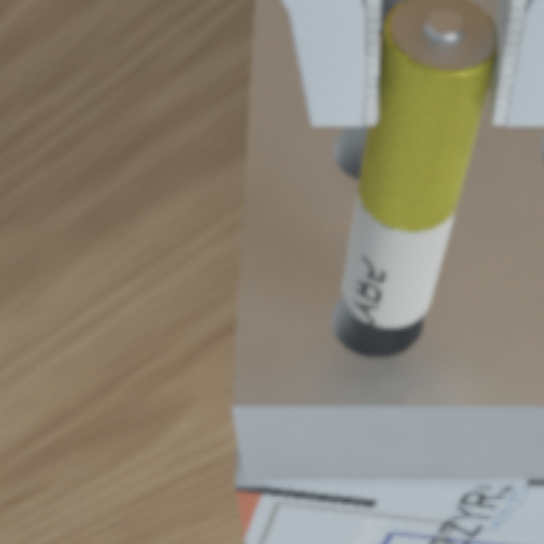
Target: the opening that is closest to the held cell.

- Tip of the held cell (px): (386, 293)
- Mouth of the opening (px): (377, 319)
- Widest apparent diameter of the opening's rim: 93 px
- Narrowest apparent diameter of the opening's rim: 75 px
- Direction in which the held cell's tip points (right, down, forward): [-0.11, 0.44, 0.89]
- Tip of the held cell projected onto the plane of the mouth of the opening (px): (384, 332)

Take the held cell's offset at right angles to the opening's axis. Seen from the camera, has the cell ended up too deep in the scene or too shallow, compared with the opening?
Too shallow

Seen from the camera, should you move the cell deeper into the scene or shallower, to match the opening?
Deeper

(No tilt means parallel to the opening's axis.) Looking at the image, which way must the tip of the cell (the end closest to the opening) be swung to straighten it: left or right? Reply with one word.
right

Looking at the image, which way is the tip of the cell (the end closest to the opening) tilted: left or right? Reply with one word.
left

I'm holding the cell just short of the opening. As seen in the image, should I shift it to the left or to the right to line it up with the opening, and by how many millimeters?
To the left, 1 mm

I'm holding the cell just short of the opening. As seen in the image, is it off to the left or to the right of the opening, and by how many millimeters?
To the right, 1 mm
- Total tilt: 6°
